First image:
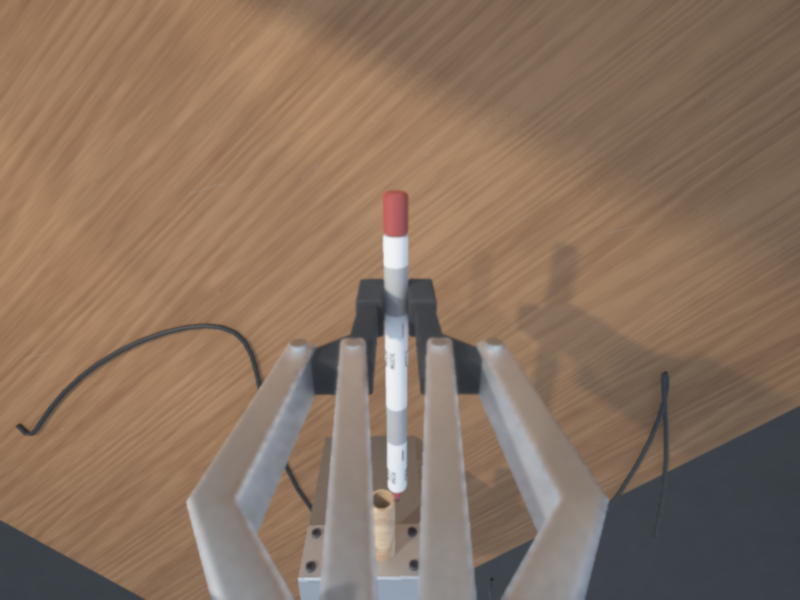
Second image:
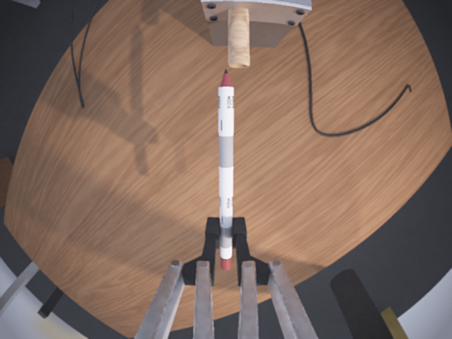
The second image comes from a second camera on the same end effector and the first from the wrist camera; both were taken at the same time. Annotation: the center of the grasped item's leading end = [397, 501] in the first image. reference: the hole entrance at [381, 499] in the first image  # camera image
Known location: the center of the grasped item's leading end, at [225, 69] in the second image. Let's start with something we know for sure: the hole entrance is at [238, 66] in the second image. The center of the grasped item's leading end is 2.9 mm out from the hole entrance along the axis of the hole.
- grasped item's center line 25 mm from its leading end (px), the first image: [397, 463]
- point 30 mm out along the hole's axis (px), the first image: [380, 454]
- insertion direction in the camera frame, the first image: [0.01, 0.90, 0.43]
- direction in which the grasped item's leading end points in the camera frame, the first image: [0.01, 0.90, 0.43]
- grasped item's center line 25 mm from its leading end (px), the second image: [225, 110]
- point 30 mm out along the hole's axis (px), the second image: [238, 114]
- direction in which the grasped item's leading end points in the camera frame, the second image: [0.00, -0.95, -0.32]
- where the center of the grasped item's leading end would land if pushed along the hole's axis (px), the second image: [225, 64]
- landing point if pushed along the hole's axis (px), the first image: [397, 505]

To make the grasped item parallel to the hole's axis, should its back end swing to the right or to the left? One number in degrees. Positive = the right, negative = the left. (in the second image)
0

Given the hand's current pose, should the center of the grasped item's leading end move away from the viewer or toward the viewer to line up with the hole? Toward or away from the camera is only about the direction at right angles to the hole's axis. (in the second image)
away

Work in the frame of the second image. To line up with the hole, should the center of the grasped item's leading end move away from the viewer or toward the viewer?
away
